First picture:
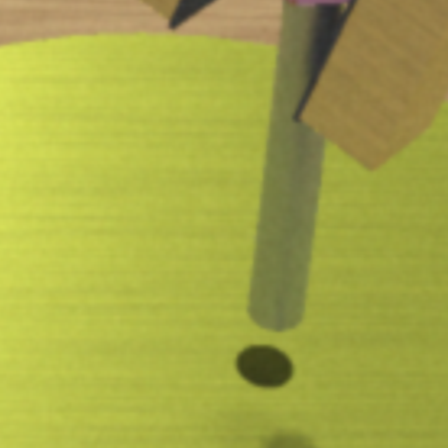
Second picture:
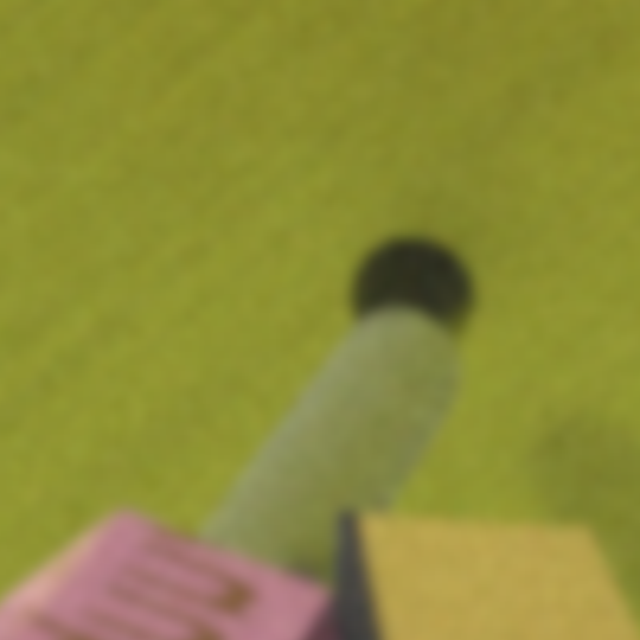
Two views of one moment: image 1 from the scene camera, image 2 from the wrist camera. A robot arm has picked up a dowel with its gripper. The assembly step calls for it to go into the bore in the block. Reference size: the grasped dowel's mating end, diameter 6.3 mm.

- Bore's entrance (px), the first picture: (264, 366)
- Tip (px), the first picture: (275, 311)
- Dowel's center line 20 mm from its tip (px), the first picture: (291, 182)
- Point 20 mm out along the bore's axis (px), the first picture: (292, 249)
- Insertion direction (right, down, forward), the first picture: [-0.02, 0.73, 0.68]
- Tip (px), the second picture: (400, 371)
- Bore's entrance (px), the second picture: (412, 297)
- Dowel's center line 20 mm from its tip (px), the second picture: (324, 482)
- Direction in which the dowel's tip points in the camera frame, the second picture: [0.13, -0.33, 0.93]
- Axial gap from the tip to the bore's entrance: 1.05 cm
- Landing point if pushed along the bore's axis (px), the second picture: (416, 316)
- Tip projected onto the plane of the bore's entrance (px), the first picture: (261, 372)
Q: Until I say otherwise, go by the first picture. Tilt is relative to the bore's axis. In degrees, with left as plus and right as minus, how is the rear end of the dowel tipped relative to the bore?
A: +4.4°
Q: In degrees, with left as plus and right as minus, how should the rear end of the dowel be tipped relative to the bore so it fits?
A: -4.4°
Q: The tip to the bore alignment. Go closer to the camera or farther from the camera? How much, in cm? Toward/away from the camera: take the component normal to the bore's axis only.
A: 0.10 cm farther
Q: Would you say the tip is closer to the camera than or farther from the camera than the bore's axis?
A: Closer
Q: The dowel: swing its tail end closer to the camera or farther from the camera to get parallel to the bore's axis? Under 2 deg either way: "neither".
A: Closer
